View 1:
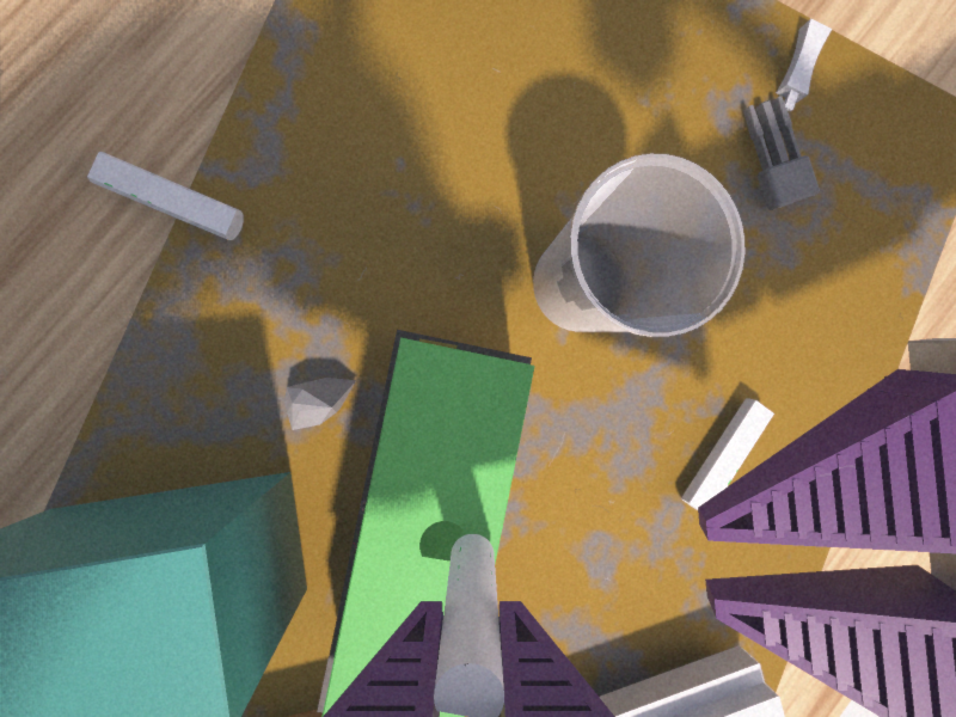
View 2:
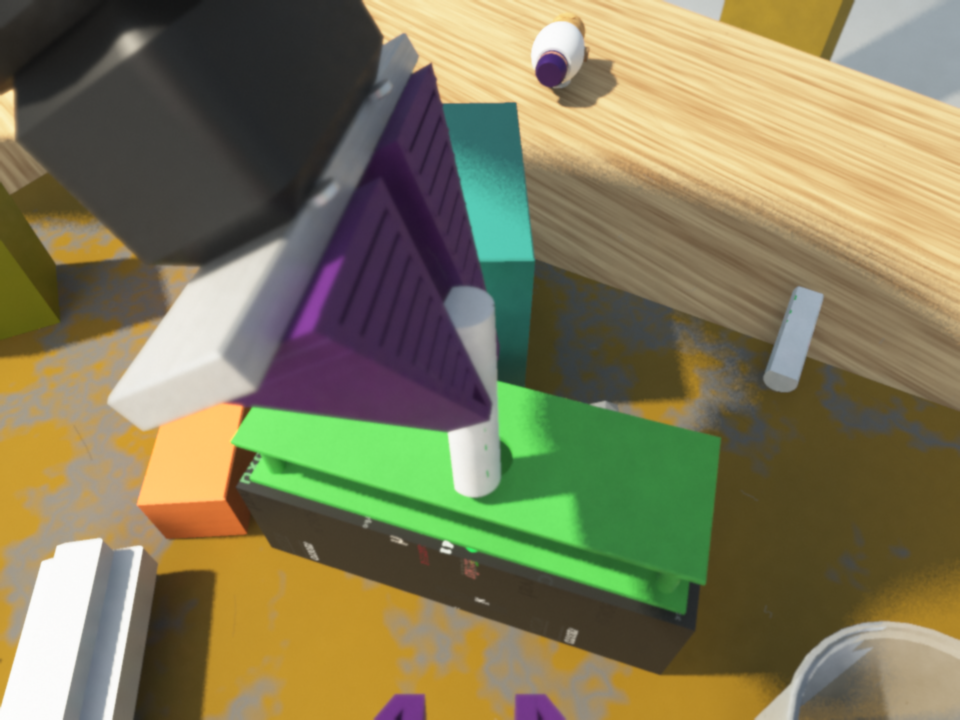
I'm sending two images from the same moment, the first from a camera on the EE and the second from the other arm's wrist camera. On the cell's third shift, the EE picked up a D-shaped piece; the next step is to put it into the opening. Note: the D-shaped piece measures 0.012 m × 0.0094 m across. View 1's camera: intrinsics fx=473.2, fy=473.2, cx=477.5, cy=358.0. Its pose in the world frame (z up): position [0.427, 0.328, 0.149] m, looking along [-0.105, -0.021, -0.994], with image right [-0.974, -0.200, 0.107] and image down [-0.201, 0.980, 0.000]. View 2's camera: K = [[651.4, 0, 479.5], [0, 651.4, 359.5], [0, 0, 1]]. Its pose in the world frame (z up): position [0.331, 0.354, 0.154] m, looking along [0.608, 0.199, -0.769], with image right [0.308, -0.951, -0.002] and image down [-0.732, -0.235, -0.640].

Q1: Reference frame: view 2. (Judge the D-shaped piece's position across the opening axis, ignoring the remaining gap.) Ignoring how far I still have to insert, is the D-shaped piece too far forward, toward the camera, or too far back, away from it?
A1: It's too far forward.

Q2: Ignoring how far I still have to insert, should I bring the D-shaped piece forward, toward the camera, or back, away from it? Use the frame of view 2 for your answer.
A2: I should bring it back.

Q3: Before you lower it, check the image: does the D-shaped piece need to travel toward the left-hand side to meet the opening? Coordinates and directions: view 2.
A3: No

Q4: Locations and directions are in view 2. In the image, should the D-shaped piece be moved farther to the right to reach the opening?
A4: Yes

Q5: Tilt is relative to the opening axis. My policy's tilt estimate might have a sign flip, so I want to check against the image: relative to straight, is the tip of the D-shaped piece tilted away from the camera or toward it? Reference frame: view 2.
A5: The tip is tilted toward the camera.

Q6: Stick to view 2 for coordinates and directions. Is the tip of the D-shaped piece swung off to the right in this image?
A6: Yes.

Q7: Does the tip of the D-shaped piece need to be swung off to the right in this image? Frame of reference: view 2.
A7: No.
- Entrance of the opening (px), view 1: [443, 544]
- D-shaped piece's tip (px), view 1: [472, 554]
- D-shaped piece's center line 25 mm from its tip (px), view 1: [471, 606]
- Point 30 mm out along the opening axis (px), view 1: [448, 598]
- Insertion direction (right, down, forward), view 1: [-0.11, 0.00, 0.99]
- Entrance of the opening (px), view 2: [485, 455]
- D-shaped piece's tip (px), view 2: [475, 475]
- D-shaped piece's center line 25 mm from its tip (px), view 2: [469, 404]
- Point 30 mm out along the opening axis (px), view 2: [486, 381]
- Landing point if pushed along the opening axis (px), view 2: [475, 483]
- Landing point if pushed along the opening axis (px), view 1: [471, 549]

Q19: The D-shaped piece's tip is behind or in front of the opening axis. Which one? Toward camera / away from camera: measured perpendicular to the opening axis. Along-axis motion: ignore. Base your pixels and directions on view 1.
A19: Behind

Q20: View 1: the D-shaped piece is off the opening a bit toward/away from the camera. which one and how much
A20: away, 3 mm
